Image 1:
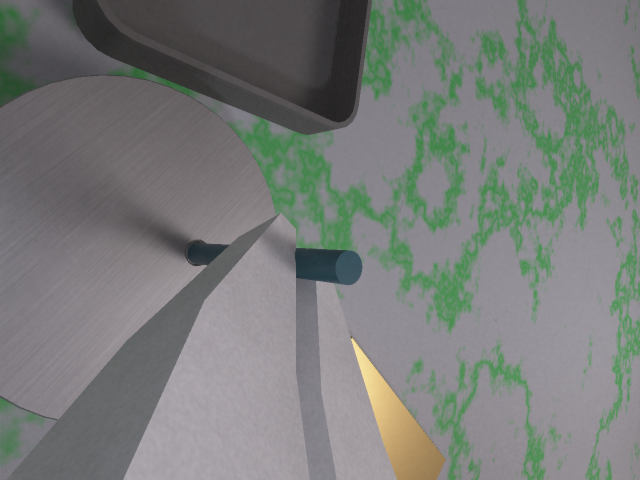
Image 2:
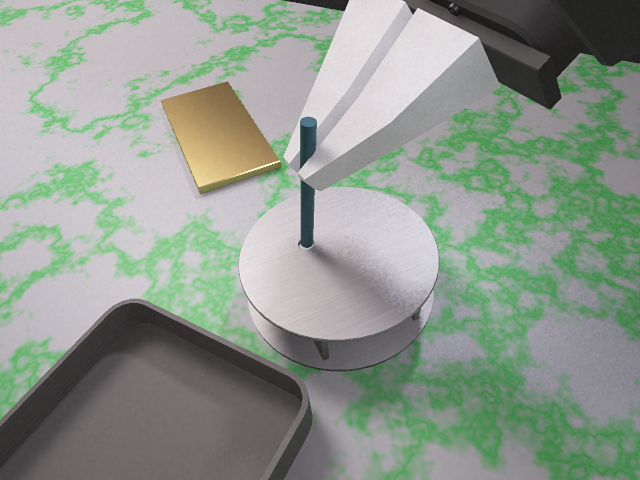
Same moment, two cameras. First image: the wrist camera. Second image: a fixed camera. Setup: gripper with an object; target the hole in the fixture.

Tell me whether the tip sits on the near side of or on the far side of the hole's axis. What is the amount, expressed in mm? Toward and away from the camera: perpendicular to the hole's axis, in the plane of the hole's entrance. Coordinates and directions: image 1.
0.3 mm to the near side
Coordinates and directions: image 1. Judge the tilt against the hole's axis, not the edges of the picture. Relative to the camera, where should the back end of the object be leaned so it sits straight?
Away from the camera
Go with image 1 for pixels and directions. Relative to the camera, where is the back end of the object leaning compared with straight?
Toward the camera
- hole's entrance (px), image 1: (197, 252)
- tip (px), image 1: (197, 253)
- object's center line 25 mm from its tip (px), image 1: (232, 256)
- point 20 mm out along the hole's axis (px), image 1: (231, 256)
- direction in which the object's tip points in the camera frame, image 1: [-0.59, -0.01, 0.81]
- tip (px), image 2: (306, 242)
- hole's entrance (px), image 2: (306, 243)
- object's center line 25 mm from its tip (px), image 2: (307, 208)
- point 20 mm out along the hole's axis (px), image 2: (302, 215)
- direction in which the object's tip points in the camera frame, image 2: [-0.03, 0.64, 0.77]
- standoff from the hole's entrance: 0.5 mm
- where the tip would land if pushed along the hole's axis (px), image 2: (306, 243)
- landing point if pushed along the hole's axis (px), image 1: (196, 253)
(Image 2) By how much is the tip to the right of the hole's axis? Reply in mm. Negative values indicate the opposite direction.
0.4
